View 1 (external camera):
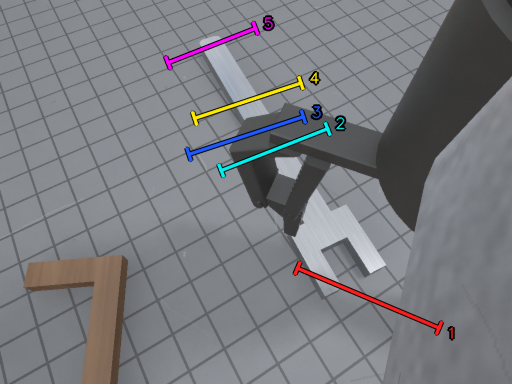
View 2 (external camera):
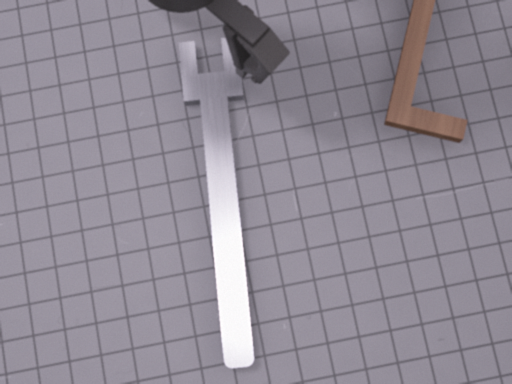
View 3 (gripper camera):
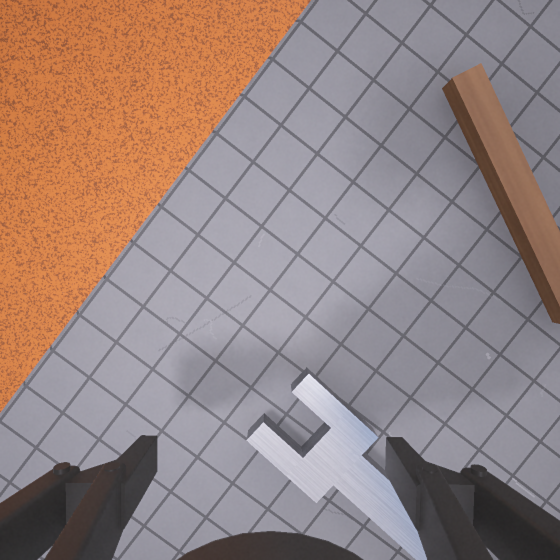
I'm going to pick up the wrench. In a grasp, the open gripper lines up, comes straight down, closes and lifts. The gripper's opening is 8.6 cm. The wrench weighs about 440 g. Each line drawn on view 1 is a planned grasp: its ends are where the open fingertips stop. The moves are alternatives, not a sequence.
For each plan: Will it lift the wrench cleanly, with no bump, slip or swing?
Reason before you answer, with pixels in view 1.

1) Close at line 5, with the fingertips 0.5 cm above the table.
Open fingertips: [168, 62] and [255, 28]
Way in: clear.
The fingers overlap it by 0.6 cm from their tips.
Width at the pads: 1.9 cm
Once gripped, the pads press on it head-on.
Weight: about 440 g
Center of mass: [274, 151], 12.2 cm horizontally from the middle of where it's gripped
That's more twist than the pads can resist.
Answer: No

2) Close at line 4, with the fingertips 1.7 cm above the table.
Open fingertips: [194, 118] and [300, 83]
Way in: clear.
Between the pads: nothing. They close 0.6 cm short of it.
Answer: No

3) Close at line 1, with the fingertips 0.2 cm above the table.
Open fingertips: [297, 268] and [439, 328]
Way in: a finger hits the wrench at [301, 254].
Answer: No
